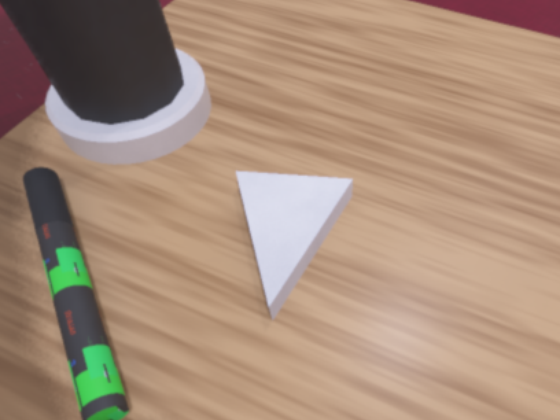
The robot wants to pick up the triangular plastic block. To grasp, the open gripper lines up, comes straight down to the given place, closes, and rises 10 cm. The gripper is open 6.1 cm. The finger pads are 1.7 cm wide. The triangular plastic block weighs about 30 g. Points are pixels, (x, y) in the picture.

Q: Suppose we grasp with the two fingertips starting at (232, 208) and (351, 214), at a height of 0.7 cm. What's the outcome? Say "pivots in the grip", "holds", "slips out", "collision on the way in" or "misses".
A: holds
